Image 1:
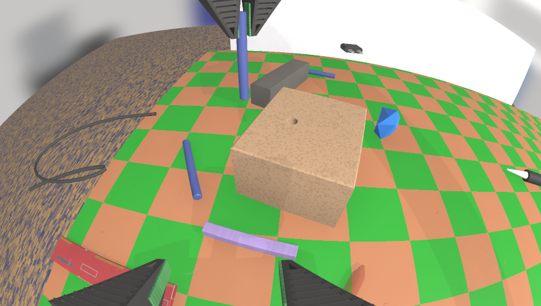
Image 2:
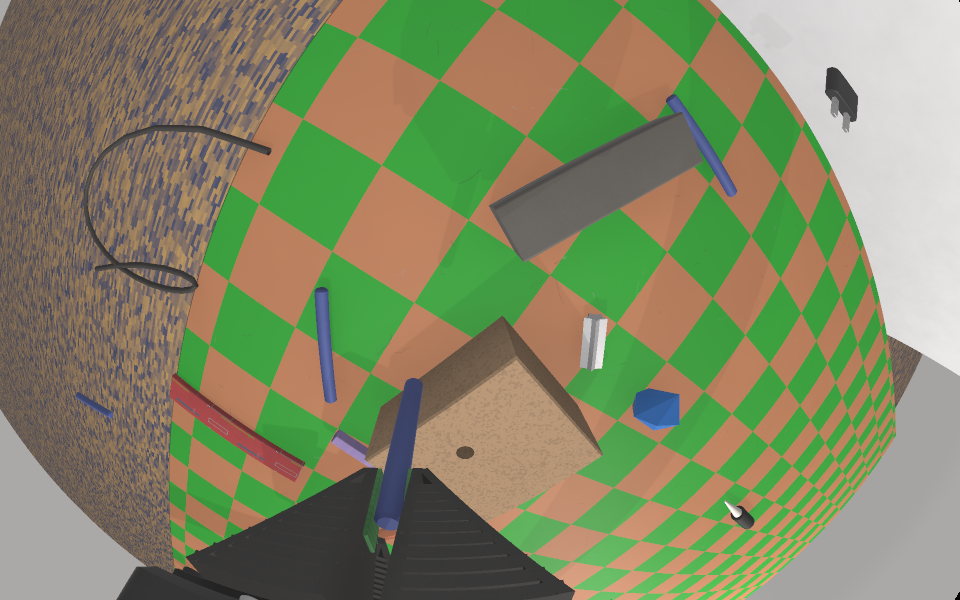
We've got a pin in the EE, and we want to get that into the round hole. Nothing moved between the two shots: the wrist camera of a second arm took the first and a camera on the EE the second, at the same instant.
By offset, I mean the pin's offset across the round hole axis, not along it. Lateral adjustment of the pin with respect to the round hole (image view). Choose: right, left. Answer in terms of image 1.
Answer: Right
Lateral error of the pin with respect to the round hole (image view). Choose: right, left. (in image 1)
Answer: Left
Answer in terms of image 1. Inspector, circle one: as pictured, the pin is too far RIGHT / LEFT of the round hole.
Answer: Left
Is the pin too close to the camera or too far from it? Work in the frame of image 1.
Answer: Too far
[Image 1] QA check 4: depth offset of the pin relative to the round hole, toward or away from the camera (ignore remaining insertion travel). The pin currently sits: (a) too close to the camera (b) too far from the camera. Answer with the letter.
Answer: b
